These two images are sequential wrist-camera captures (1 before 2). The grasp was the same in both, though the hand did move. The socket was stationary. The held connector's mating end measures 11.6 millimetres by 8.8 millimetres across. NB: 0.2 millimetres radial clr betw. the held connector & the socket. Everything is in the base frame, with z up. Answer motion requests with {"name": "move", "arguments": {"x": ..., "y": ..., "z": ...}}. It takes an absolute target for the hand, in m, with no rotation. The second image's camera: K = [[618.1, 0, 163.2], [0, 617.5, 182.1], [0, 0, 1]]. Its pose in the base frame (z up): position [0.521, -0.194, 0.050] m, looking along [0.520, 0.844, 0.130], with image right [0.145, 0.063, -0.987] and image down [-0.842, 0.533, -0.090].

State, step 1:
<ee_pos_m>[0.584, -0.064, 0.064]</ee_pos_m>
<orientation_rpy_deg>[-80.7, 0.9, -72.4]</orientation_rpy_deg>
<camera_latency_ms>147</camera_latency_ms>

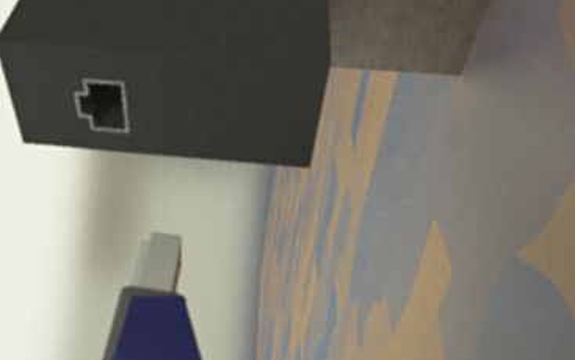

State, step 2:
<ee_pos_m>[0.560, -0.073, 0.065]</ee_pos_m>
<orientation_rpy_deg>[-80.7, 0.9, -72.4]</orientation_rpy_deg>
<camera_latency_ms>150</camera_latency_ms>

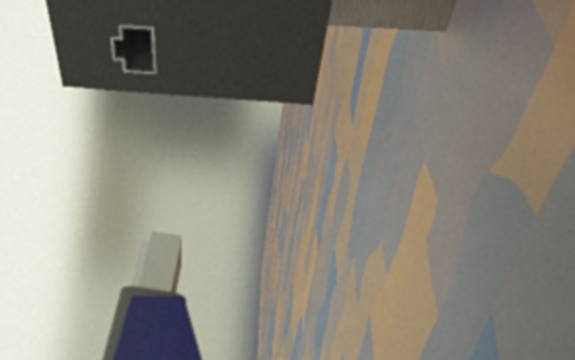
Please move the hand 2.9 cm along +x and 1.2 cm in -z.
{"name": "move", "arguments": {"x": 0.589, "y": -0.073, "z": 0.053}}
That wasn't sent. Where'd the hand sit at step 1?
[0.584, -0.064, 0.064]
